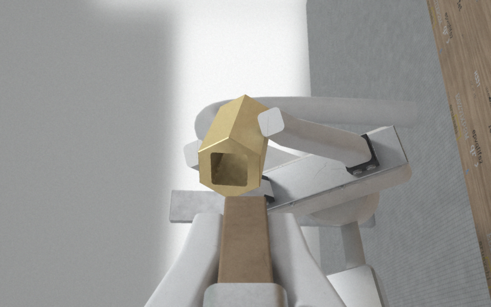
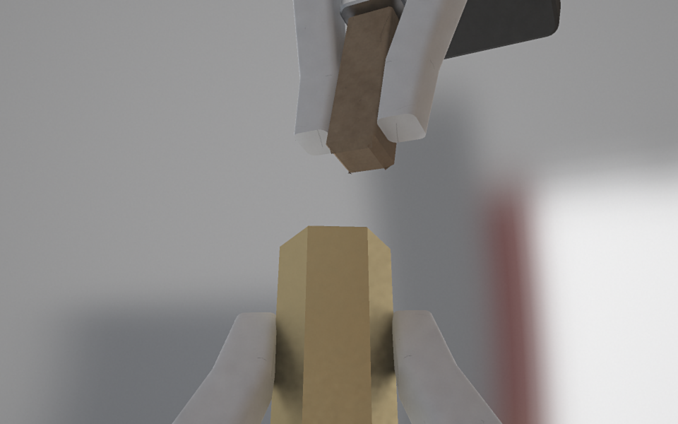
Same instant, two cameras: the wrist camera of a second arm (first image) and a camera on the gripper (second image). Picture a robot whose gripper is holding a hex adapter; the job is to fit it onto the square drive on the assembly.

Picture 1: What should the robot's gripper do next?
Tilt the hex adapter's back end 7 degrees left and 4 degrees farther from the camera, pivoting on its leading end. Move the hex adapter 6.0 mm right and 4.7 mm farther from the camera. Then push it straight on.
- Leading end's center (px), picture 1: [229, 169]
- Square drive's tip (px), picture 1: [245, 210]
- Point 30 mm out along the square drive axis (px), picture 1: [245, 169]
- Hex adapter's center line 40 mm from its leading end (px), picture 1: [243, 125]
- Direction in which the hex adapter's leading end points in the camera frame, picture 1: [-0.13, 0.45, -0.88]
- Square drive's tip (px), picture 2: [359, 160]
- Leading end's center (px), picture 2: [335, 246]
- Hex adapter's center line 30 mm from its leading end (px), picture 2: [334, 379]
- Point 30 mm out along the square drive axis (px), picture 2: [341, 280]
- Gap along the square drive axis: 19.4 mm
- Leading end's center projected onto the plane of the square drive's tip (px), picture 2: [346, 174]
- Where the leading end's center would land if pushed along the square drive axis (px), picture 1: [226, 197]

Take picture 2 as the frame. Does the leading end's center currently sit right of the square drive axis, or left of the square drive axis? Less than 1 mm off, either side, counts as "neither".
Left

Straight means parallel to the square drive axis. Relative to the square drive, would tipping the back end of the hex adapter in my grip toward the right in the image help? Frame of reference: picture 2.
No
